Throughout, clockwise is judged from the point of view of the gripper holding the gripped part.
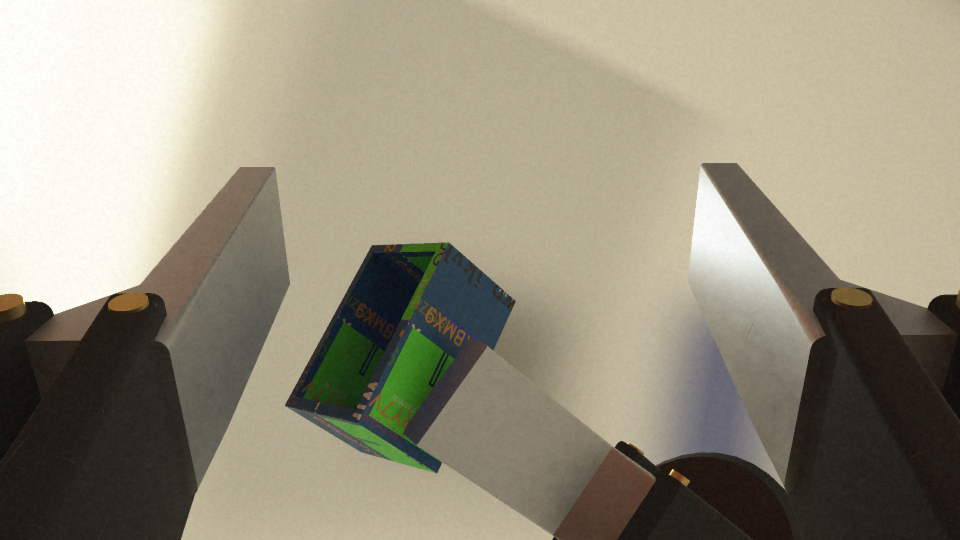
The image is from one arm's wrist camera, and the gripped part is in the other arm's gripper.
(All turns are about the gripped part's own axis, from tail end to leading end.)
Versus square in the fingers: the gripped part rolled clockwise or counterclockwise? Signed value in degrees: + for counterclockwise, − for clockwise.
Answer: -17
